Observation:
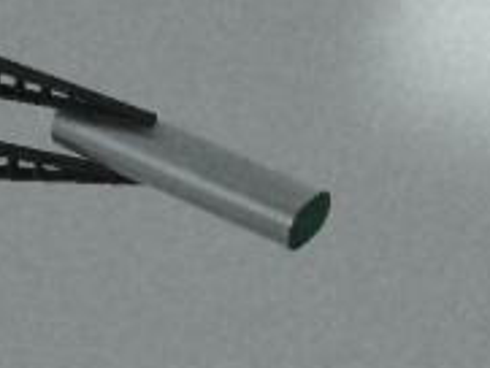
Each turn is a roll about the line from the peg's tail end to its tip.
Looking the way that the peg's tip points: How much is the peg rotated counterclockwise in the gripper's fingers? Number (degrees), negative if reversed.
-10

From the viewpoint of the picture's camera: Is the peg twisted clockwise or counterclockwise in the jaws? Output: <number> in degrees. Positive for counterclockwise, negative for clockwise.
10
